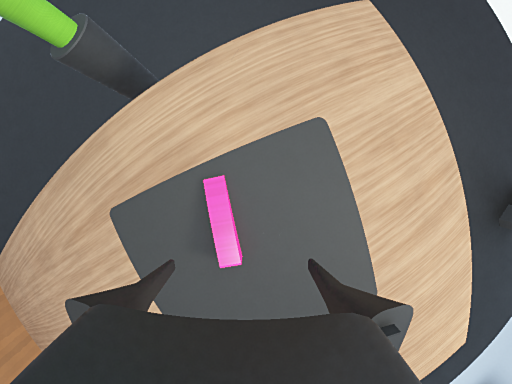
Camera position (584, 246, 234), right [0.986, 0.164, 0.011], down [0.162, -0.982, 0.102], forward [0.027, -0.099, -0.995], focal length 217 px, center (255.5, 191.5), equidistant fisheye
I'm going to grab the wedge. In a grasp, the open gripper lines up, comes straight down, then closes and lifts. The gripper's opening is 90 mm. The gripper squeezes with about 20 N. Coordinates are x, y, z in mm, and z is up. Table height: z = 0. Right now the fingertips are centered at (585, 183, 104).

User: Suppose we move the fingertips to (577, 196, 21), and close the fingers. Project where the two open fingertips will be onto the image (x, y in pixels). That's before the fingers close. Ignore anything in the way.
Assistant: (195, 218) and (283, 217)

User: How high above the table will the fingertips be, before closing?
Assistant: 21 mm

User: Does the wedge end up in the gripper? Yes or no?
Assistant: No

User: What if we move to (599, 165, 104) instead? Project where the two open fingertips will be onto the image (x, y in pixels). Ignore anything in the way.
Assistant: (193, 291) and (320, 288)
